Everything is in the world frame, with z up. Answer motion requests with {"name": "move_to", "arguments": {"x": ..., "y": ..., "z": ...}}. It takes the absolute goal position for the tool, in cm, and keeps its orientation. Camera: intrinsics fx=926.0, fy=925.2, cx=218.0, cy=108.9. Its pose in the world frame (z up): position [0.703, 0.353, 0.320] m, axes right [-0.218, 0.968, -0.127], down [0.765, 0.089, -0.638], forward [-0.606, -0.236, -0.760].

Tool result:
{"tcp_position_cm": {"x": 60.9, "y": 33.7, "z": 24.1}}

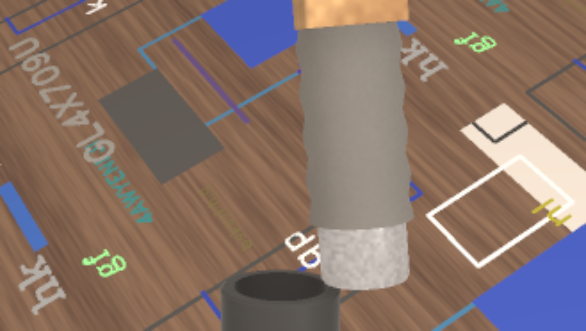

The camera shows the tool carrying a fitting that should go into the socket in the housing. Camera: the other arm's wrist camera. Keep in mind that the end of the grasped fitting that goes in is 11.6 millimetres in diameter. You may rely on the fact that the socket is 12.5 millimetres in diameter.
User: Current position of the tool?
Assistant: {"x": 60.9, "y": 33.7, "z": 24.1}

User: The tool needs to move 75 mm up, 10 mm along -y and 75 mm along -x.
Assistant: {"name": "move_to", "arguments": {"x": 53.4, "y": 32.7, "z": 31.6}}
